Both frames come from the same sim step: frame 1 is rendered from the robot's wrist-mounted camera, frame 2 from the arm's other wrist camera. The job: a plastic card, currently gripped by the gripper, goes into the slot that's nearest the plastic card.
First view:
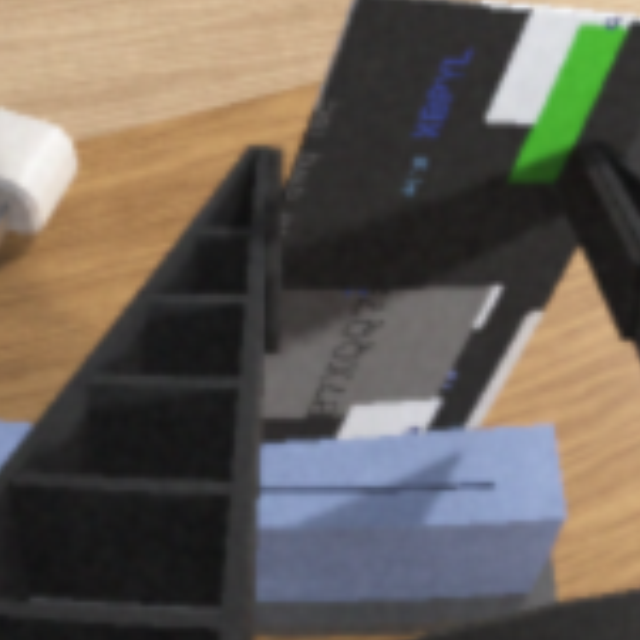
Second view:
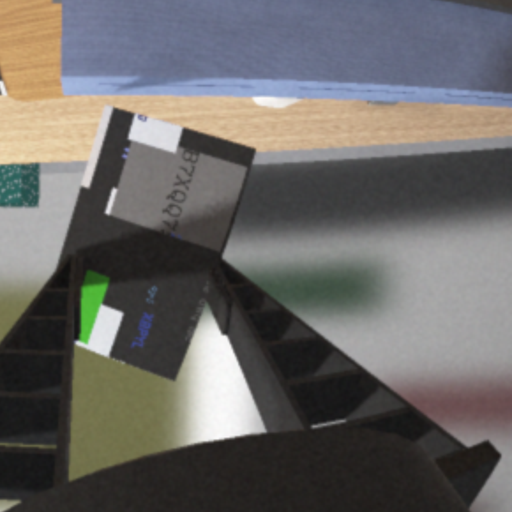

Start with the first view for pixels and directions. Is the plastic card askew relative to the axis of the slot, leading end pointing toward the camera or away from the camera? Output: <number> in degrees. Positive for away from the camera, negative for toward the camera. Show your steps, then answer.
Leading end at (341, 437)
50 mm back along its center line: (447, 217)
If it were straight, that would be at (351, 270)
The difference has a component of 72.1 px away from the camera
At about 5.63 px/mm, that's 72.1 / 5.63 = 12.8 mm
Its rear end leans asin(12.8 / 50) = 15° that way, so its leading end points toward the camera
Answer: -15
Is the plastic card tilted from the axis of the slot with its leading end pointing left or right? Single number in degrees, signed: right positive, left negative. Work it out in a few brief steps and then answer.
Leading end at (341, 437)
50 mm back along its center line: (447, 217)
If it were straight, that would be at (351, 270)
The difference has a component of 95.1 px right
At about 7.13 px/mm, that's 95.1 / 7.13 = 13.3 mm
Its rear end leans asin(13.3 / 50) = 15° that way, so its leading end points left
Answer: -15
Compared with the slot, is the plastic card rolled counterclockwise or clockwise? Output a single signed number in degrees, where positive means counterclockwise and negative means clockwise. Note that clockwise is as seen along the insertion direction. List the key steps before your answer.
Across its leading end, its midline runs from (197, 445) to (470, 426)
Matched to the slot, that would run from (192, 412) to (481, 456)
So it's rolled about 16° counterclockwise
Answer: 16
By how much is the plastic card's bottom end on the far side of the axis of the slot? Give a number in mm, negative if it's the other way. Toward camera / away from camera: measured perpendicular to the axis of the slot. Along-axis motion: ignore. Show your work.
The first view: leading end at (341, 437), slot at (340, 489)
The second view: leading end at (179, 125), slot at (179, 85)
Let g be the gap along the axis, d the offset away from the first view's camera, and s the offset to the right in the first view
s ≈ -0.4 mm
In the first view it looks 9.0 mm out along the axis: 0.42 g + 0.91 d = 9.0
In the second view it looks 13.6 mm out along the axis: 0.95 g + 0.31 d - 0.09 s = 13.6
Solving: g = 13.0 mm, d = 3.9 mm
Answer: 3.9
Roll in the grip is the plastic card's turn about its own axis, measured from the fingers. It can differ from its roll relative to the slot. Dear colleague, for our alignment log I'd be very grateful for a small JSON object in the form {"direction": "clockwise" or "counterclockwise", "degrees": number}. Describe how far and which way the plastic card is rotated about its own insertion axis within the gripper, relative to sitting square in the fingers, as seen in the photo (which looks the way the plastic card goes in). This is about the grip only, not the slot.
{"direction": "counterclockwise", "degrees": 18}
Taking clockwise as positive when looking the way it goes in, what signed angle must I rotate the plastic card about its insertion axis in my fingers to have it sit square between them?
18°
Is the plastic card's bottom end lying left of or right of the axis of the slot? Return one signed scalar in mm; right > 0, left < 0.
-0.4
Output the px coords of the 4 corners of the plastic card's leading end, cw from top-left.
(196, 443), (469, 424), (471, 428), (197, 447)
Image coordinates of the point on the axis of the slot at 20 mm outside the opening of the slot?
(343, 439)
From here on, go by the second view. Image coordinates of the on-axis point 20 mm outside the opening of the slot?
(182, 143)
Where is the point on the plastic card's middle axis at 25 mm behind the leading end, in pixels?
(157, 197)
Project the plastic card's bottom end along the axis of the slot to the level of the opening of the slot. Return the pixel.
(177, 88)
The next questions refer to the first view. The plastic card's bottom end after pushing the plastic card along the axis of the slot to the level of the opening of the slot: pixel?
(339, 470)
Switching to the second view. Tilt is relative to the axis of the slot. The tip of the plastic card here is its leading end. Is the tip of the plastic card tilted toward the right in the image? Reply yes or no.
yes
